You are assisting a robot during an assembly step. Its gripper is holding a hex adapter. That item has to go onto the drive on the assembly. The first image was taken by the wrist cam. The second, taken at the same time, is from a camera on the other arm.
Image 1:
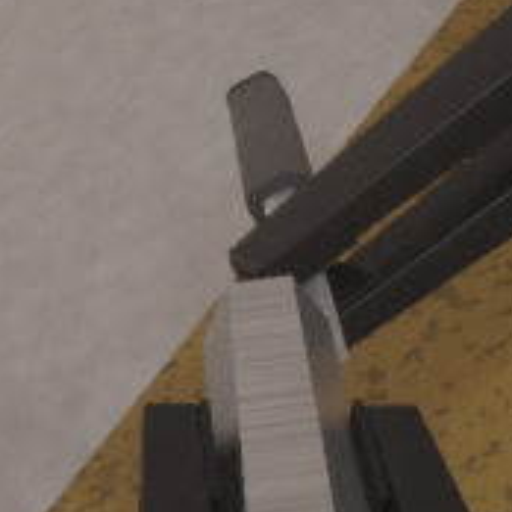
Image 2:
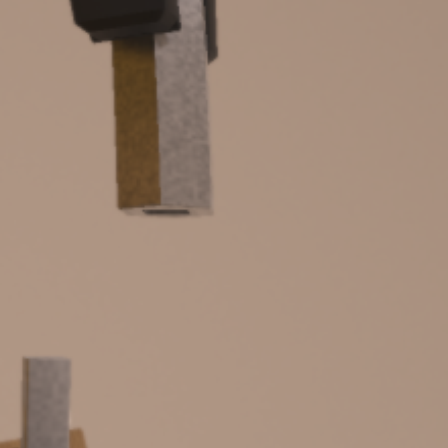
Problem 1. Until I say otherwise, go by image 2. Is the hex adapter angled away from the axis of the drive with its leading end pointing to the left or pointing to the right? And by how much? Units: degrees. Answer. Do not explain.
right, 1°

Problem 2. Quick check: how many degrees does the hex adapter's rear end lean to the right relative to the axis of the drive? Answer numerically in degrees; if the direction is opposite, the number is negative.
-1

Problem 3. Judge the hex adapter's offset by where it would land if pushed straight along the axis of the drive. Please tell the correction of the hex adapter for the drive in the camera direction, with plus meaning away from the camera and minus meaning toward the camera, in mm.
-4.6 mm

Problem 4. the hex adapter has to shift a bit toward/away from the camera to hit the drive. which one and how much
toward, 4.6 mm

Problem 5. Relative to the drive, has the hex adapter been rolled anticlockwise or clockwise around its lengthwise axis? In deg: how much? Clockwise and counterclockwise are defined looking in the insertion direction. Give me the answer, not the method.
clockwise, 22°

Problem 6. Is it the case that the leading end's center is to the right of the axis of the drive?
yes
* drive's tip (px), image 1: [320, 351]
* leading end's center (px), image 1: [266, 327]
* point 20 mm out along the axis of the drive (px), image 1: [336, 423]
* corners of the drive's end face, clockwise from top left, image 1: [290, 345], [329, 324], [349, 358], [311, 378]
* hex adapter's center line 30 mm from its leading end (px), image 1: [284, 463]
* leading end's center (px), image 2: [166, 212]
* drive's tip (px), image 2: [46, 357]
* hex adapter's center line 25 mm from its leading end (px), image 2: [160, 50]
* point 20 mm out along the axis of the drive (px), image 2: [47, 218]
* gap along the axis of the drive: 0.0219 m
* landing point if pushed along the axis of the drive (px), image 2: [164, 360]
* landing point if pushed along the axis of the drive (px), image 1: [254, 257]
